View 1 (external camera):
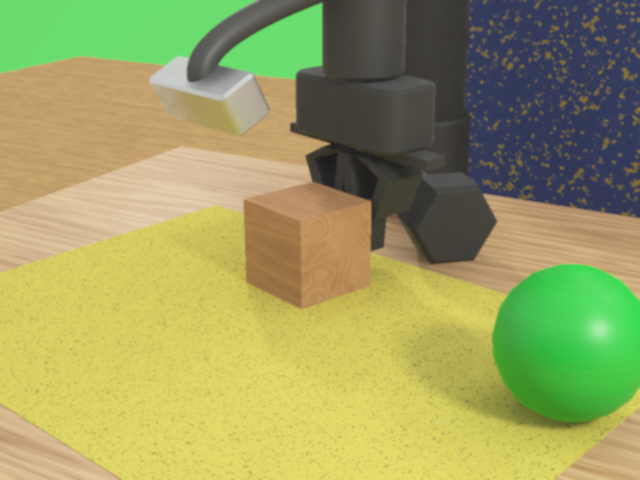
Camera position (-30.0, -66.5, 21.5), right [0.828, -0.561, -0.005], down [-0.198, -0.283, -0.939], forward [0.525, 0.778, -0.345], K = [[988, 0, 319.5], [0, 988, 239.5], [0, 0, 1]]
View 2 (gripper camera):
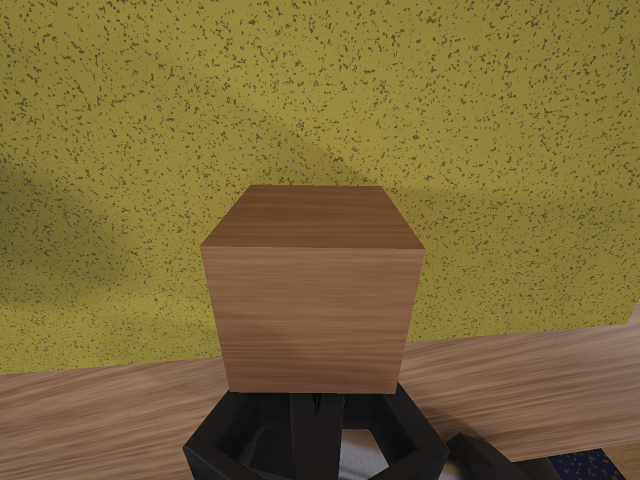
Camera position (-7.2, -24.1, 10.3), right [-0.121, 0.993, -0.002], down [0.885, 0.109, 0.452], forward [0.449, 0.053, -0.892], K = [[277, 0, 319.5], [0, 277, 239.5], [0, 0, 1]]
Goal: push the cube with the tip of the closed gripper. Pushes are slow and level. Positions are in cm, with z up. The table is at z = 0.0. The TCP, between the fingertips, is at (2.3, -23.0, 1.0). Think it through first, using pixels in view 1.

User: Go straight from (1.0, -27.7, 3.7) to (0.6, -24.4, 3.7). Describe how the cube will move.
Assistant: Center of mass: (307, 242)
Path: (394, 232) to (352, 217)
Looking along the push, its line passes 2.4 cm right of the center of mass.
Pushing on the right turns it counterclockwise.
Answer: It slides, and turns counterclockwise by about 30° (seen from above).
